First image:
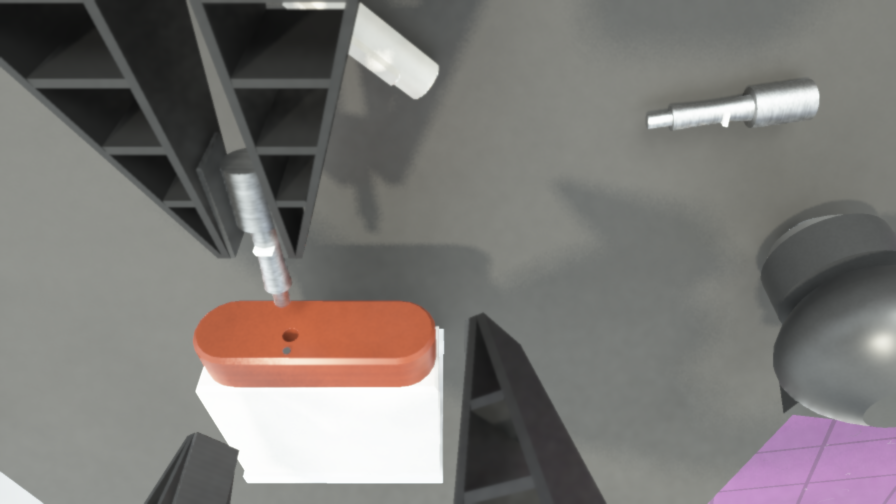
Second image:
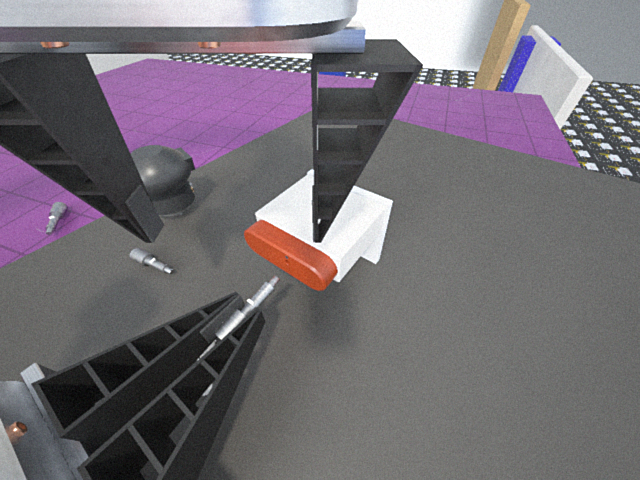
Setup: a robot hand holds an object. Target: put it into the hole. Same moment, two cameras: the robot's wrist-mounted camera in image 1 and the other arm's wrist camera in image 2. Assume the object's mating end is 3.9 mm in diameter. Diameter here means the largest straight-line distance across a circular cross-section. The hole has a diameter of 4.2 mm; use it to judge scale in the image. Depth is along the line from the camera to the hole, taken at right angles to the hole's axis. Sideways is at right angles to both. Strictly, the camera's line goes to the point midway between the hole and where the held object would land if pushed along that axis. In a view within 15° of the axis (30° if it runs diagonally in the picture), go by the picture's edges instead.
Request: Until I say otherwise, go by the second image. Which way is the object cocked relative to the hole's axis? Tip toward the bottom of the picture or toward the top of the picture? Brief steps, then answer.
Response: Tip at [277, 277]
30 mm back along its center line: [238, 321]
If it were straight, that would be at [236, 318]
The difference has a component of 3.7 px toward the bottom of the picture
At about 1.99 px/mm, that's 3.7 / 1.99 = 1.9 mm
Its back end leans asin(1.9 / 30) = 4° that way, so its tip points toward the top of the picture
Answer: Up

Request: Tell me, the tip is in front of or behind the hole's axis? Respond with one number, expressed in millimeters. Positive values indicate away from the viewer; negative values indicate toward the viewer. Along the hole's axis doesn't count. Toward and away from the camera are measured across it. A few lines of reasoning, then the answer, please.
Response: The second image: tip at [277, 277], hole at [287, 262]
The first image: tip at [282, 302], hole at [290, 335]
Let g be the gap along the axis, d the offset away from the second image's camera, and s the offset downward in the second image
s ≈ 2.0 mm
In the second image it looks 10.1 mm out along the axis: 0.91 g + 0.42 d = 10.1
In the first image it looks 0.8 mm across the axis (right is positive): 0.83 d - 0.56 s = 0.8
Solving: g = 10.0 mm, d = 2.3 mm
Answer: 2.3

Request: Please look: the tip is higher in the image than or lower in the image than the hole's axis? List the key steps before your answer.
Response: Tip at [277, 277], hole at [287, 262]
Gap along the axis ≈ 10.0 mm
Pushed straight in, it lands at [289, 266]
Its miss has a component of 3.5 px toward the bottom of the picture
Scale that way ≈ 1.74 px/mm
Offset = 3.5 / 1.74 = 2.0 mm
Answer: Lower

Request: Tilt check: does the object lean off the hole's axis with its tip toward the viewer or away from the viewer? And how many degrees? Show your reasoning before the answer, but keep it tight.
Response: If it were straight, the object would be seen about 69° from end-on
It's seen about 75° from end-on
Its back end leans 75 - 69 = 6° away from the viewer, so its tip points toward the viewer
Answer: 6° toward
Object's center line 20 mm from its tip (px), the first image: [266, 240]
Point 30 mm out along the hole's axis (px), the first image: [264, 257]
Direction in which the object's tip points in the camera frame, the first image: [0.00, 0.76, 0.65]
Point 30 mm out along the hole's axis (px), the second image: [249, 300]
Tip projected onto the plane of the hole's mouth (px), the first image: [290, 325]

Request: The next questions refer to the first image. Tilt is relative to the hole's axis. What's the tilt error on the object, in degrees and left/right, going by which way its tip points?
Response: 3° left

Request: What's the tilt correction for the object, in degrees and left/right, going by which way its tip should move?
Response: 3° right
